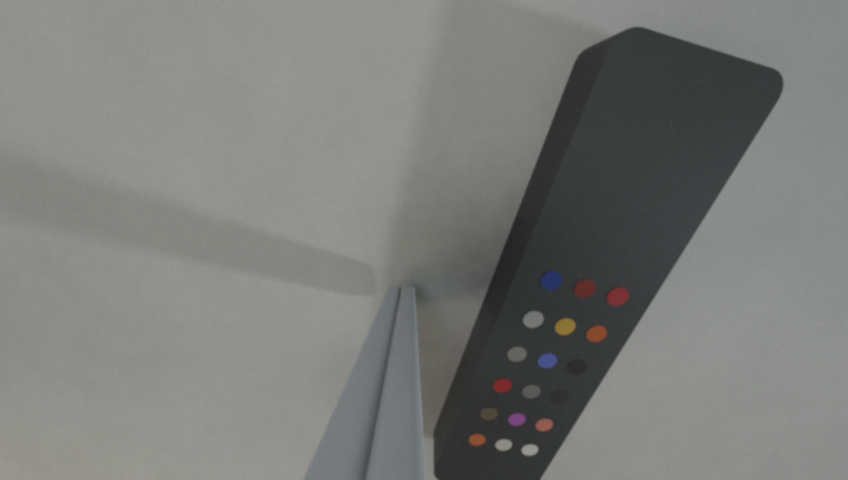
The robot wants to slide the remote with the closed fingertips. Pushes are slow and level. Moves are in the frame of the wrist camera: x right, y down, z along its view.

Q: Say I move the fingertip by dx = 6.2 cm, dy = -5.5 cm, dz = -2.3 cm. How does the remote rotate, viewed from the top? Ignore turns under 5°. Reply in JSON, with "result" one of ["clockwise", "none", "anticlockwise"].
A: {"result": "clockwise"}

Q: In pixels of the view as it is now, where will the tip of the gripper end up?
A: [592, 142]

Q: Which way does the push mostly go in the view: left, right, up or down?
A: right

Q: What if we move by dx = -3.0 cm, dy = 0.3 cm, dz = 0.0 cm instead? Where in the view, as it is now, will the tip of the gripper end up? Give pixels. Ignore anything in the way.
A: [324, 309]

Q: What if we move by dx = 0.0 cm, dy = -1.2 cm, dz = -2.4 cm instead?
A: [396, 277]
